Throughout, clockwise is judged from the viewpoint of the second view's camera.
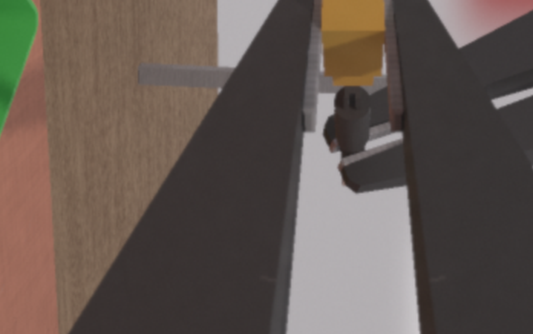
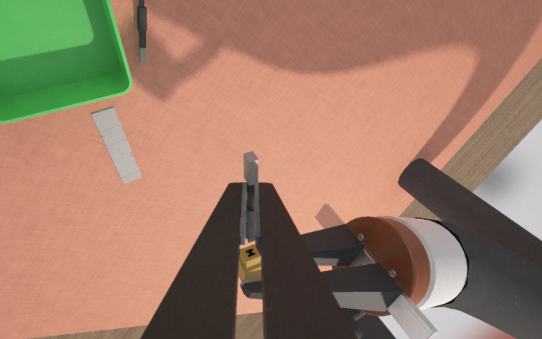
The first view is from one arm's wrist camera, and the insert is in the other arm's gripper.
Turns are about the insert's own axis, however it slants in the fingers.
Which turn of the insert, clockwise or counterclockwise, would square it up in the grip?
Clockwise
